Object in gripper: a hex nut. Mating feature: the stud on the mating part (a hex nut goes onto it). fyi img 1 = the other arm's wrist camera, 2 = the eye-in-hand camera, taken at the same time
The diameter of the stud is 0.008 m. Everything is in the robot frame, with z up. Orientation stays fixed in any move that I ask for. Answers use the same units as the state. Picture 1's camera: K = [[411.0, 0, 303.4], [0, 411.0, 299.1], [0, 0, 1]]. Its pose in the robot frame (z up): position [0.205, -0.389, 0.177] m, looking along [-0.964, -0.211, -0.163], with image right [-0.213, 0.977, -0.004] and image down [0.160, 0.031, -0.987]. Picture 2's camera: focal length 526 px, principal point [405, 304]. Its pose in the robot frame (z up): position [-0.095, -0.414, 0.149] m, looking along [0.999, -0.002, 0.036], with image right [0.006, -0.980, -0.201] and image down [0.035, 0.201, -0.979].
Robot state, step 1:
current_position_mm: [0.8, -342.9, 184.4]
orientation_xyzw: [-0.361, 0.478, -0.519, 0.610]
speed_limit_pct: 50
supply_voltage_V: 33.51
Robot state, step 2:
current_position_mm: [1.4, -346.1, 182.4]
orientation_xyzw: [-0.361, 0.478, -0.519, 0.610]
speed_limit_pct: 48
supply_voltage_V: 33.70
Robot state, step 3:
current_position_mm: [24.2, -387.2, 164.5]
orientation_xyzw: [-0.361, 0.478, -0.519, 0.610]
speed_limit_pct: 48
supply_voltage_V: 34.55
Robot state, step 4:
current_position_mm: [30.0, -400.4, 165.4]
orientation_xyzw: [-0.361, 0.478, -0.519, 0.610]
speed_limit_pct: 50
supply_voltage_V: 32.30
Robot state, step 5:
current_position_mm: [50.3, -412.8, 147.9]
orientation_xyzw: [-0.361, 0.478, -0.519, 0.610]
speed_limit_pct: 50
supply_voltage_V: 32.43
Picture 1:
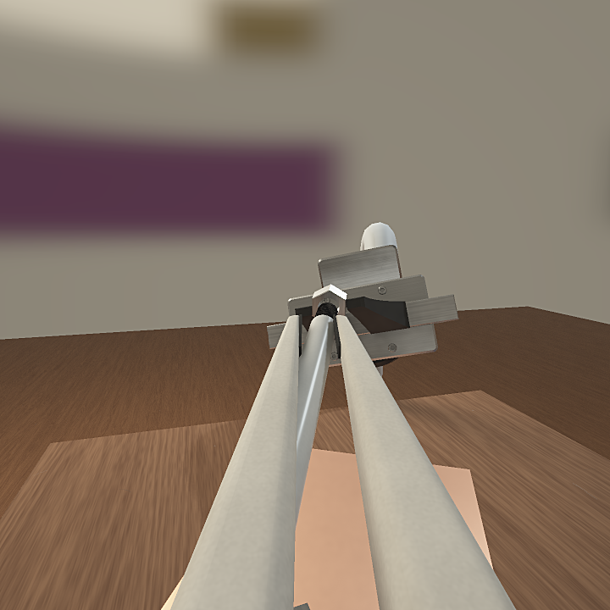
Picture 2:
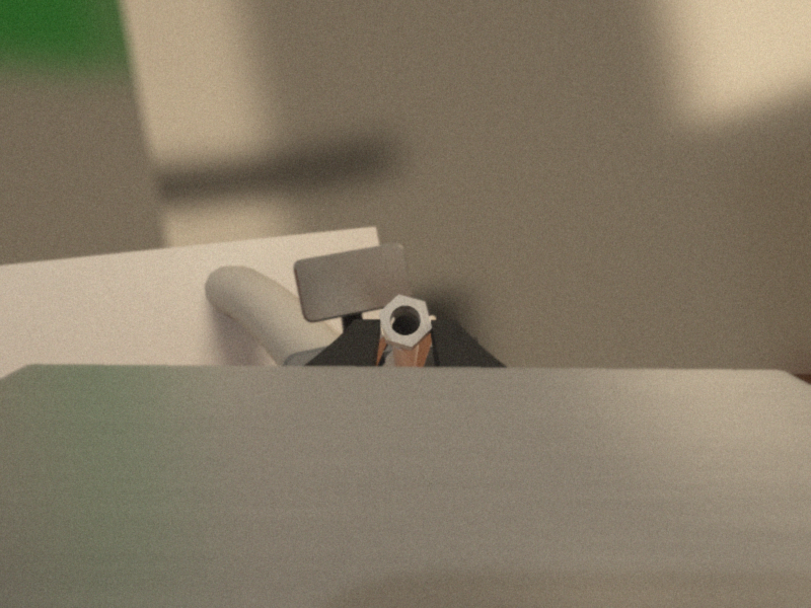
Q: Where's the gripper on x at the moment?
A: 50.3

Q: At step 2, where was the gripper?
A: [1.4, -346.1, 182.4]

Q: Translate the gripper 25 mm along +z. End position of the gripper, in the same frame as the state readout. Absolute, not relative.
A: [50.3, -412.8, 172.9]
